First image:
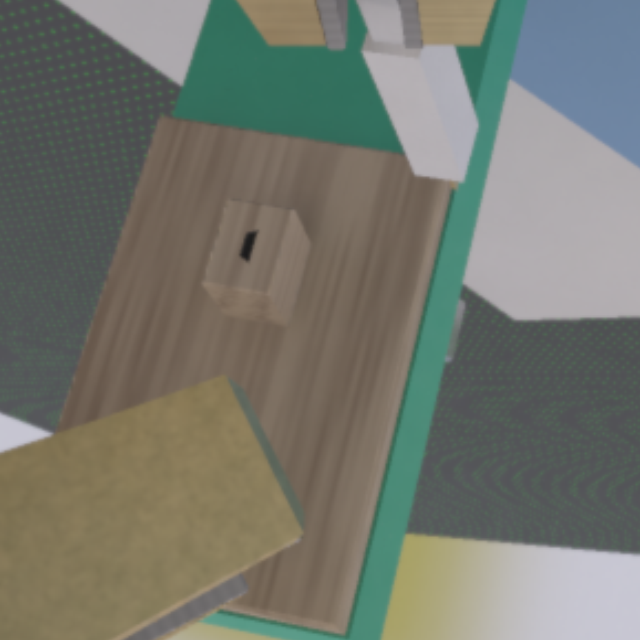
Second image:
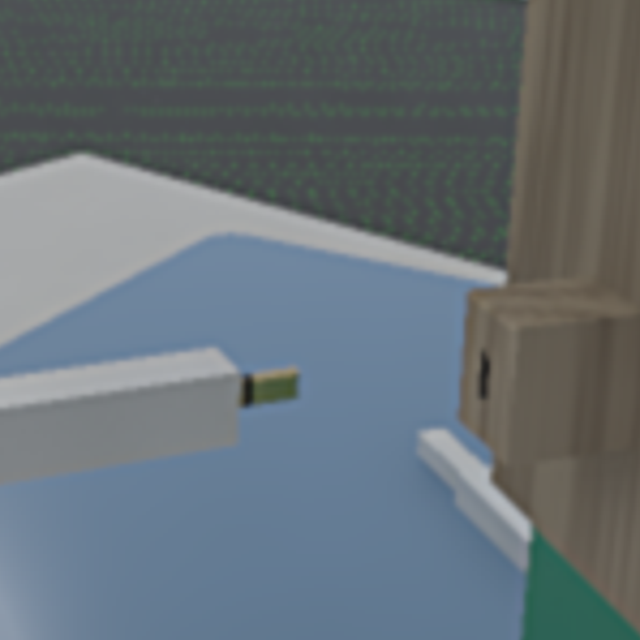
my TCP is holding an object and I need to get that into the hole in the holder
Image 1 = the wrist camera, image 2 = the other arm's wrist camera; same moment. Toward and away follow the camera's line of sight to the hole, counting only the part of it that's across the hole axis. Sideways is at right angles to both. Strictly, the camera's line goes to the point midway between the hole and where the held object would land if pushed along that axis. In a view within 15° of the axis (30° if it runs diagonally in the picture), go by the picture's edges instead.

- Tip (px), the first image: (457, 177)
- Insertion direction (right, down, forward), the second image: [0.95, -0.09, 0.30]
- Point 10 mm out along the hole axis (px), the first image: (233, 220)
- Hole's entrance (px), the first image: (248, 245)
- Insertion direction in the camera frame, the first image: [0.06, 0.36, 0.93]
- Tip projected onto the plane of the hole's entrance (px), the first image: (461, 200)
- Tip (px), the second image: (297, 384)
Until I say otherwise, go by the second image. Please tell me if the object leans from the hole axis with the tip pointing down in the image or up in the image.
Up
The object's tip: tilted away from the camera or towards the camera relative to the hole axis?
Away
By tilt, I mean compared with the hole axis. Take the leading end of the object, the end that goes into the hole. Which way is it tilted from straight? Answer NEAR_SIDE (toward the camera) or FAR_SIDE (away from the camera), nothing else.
FAR_SIDE
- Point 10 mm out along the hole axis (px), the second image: (397, 387)
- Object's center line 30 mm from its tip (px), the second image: (68, 420)
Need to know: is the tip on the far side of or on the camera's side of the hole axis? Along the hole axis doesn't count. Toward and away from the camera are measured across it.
Far side
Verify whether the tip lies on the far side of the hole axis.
Yes
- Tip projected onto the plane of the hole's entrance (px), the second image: (360, 377)
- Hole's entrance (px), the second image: (484, 377)
